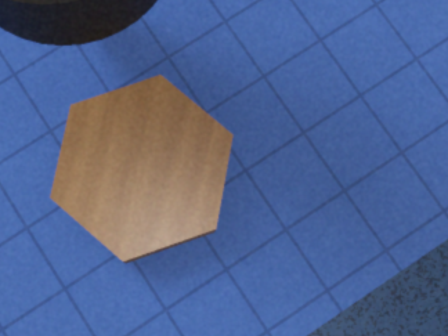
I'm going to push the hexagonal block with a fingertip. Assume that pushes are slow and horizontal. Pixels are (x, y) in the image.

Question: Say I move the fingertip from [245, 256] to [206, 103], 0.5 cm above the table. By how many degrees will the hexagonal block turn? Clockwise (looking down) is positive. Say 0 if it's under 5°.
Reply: -20
